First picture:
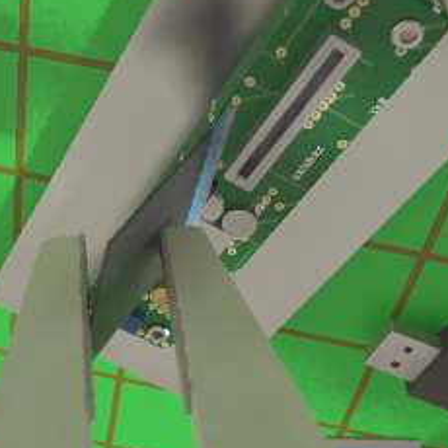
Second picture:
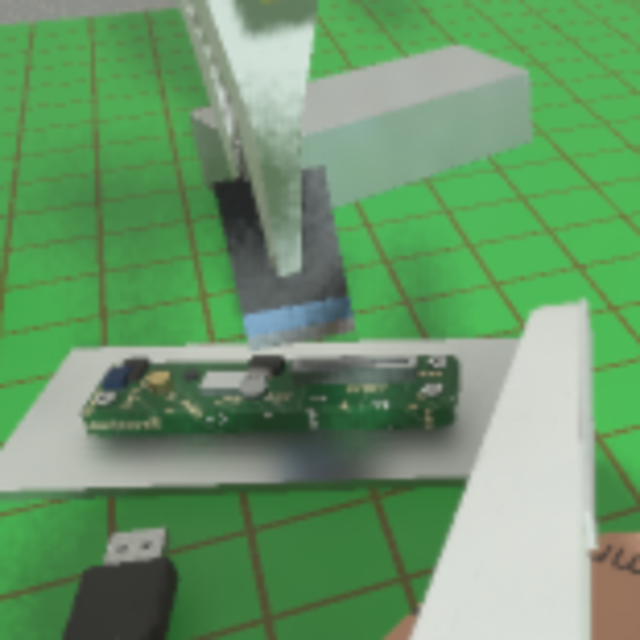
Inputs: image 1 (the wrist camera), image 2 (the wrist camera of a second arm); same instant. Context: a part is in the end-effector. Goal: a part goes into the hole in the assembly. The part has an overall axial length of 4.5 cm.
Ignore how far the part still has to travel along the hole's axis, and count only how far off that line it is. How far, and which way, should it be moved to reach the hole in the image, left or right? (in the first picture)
11.6 mm right
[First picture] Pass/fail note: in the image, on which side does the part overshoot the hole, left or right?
Left
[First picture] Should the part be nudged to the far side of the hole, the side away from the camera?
No
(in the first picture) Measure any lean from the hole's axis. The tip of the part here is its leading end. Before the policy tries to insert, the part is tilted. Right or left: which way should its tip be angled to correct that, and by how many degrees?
Left, 16.5 degrees
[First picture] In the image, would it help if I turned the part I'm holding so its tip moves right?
No
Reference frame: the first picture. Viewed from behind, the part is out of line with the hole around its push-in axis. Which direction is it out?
Counterclockwise
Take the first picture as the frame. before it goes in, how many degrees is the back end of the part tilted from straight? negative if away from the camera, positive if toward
+1.8°
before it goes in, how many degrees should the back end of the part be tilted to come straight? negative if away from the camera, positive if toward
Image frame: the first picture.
-1.8°
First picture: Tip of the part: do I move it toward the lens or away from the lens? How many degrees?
Toward the lens, 1.8°
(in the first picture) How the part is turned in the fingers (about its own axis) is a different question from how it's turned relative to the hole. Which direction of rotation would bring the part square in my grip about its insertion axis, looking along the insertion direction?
Counterclockwise
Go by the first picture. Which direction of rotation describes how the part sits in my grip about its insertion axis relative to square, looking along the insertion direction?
Clockwise
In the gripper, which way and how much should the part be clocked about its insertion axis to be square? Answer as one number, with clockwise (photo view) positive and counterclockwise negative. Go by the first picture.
-15.9°
